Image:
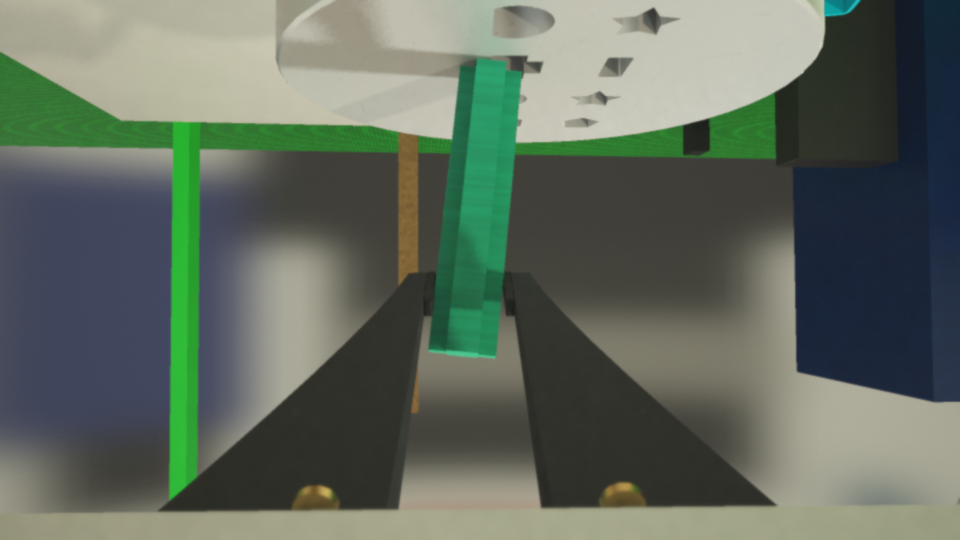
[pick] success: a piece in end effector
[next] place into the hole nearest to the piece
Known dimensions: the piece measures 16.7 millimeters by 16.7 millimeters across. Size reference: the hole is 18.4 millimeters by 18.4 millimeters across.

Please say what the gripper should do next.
Tilt the piece's tail end 5° right and 10° farther from the camera, pivoting on its leading end. Move the piece 4.8 mm right. Then guide it straight in.

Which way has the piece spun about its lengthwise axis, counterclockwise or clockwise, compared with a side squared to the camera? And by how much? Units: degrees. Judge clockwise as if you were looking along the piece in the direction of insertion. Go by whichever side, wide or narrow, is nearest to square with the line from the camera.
1° counterclockwise

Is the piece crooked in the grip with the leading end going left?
No

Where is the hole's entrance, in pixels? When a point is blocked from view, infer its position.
(508, 67)

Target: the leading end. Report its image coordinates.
(490, 75)

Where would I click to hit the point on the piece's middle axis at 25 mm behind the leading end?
(481, 161)

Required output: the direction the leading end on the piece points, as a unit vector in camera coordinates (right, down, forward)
[0.10, -0.98, 0.20]

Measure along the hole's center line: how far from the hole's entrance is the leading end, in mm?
2.0 mm

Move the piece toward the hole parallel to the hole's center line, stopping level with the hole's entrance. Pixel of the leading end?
(490, 68)

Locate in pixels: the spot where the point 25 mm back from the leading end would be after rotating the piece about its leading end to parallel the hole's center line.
(490, 166)
